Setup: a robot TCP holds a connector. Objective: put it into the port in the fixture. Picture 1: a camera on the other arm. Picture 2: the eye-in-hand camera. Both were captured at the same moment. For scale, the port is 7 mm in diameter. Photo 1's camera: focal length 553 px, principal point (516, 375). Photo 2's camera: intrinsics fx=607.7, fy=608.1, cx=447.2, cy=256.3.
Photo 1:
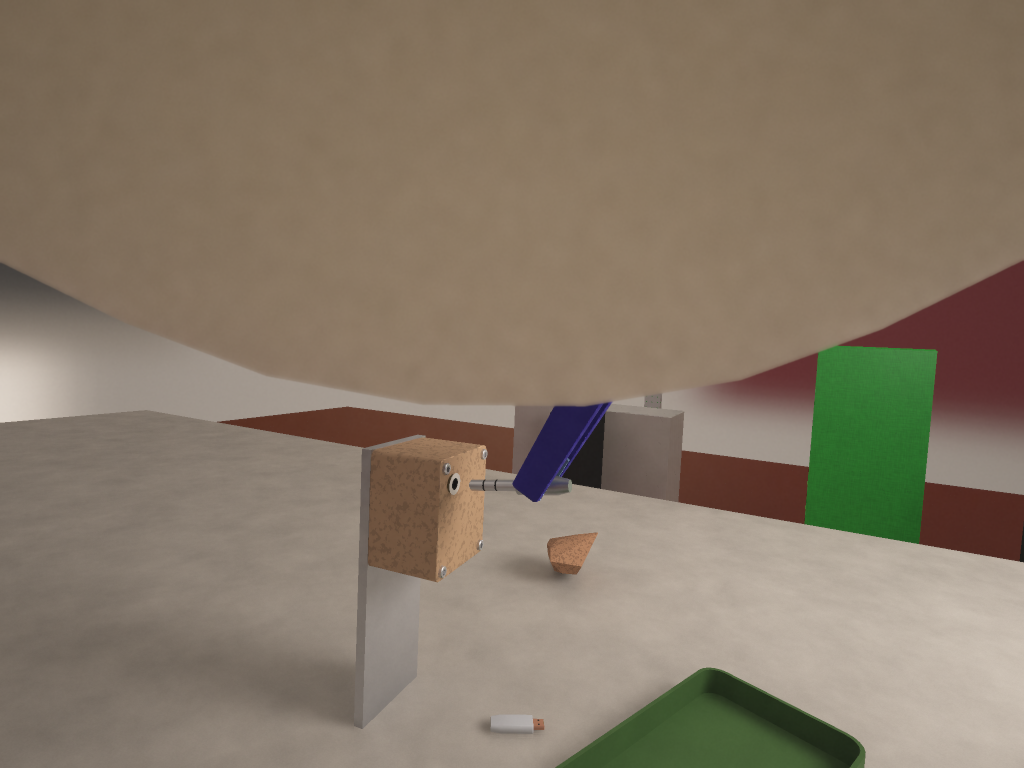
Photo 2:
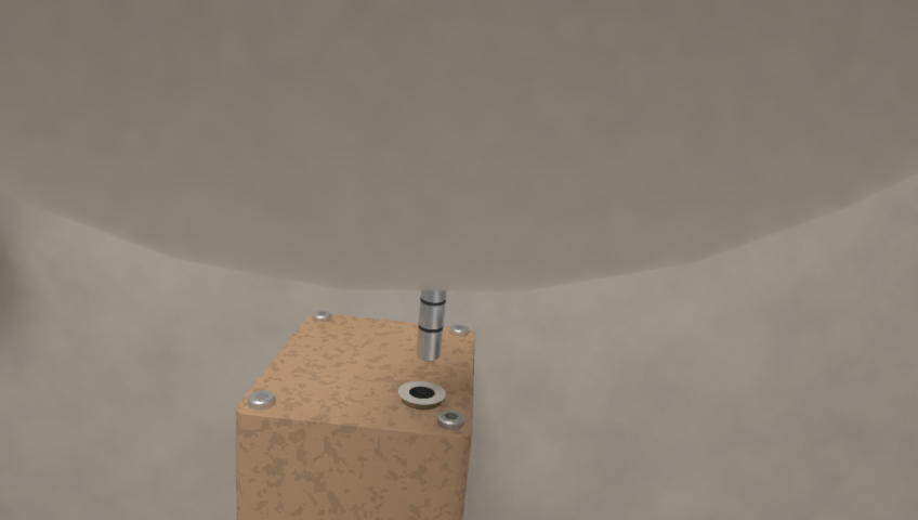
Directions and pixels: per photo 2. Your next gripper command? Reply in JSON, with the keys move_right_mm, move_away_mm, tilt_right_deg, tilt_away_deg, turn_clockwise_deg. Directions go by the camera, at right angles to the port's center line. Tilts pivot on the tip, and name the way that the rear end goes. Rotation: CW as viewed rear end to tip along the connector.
{"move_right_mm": -0.8, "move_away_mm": 1.1, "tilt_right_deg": 0, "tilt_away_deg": 8, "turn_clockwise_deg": 0}
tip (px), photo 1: (470, 485)
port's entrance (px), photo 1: (454, 483)
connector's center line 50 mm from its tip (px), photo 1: (552, 485)
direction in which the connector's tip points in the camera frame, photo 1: [-0.91, 0.07, 0.40]
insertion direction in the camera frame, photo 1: [-0.92, -0.07, 0.39]
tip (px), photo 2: (428, 356)
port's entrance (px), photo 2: (422, 392)
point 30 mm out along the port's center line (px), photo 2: (431, 284)
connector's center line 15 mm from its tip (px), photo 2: (432, 305)
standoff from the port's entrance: 10.8 mm
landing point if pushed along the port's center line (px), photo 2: (424, 394)
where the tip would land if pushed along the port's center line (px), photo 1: (454, 482)

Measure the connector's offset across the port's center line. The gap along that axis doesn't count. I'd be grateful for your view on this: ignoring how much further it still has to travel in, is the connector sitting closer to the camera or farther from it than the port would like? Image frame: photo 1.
closer

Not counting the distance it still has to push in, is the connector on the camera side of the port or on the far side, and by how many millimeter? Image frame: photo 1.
On the camera side, 1.1 mm.
